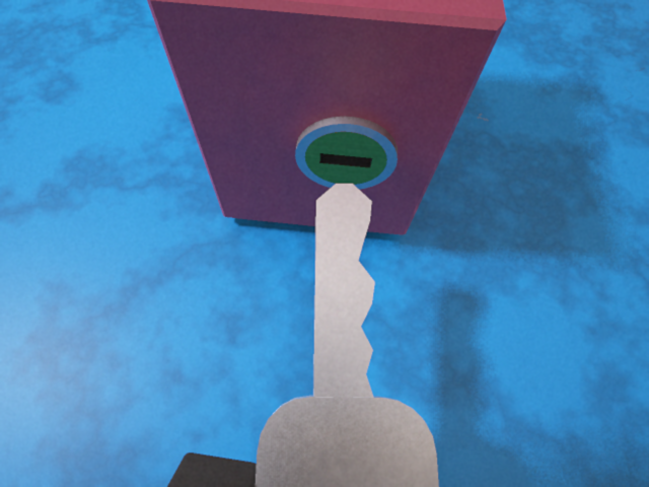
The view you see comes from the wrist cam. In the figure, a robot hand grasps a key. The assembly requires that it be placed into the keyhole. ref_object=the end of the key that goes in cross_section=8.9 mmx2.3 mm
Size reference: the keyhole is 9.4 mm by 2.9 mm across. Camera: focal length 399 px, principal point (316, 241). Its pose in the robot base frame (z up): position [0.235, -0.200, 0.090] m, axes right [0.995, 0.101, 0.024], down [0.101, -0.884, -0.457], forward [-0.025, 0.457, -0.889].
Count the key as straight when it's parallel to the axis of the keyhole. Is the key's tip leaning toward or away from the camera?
It's leaning toward the camera.

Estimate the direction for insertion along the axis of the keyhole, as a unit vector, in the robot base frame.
[0.00, 1.00, 0.00]

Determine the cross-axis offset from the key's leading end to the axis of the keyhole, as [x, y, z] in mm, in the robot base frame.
[0.1, 0.0, -3.6]

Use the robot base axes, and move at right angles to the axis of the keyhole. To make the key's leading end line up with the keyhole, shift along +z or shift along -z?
-z

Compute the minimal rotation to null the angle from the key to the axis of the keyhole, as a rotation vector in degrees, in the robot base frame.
[-9, 0, -5]

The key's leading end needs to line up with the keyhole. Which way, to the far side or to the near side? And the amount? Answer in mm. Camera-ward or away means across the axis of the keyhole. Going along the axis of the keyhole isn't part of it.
far side, 4 mm

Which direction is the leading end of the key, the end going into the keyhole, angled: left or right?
left

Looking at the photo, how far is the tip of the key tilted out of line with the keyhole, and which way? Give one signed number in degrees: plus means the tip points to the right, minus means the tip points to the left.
-4.8°

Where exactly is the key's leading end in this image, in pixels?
(343, 186)

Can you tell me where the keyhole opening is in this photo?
(345, 160)

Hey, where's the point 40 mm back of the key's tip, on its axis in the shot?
(345, 458)

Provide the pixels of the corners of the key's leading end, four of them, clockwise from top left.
(336, 183), (352, 183), (351, 190), (335, 189)

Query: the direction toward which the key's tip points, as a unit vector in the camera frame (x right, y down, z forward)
[0.01, -0.95, 0.31]

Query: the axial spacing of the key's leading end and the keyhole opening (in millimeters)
8 mm

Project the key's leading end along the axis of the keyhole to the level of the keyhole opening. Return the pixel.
(347, 147)

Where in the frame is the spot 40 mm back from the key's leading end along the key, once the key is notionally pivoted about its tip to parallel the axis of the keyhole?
(320, 463)

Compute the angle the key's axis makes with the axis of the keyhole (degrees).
10.8°
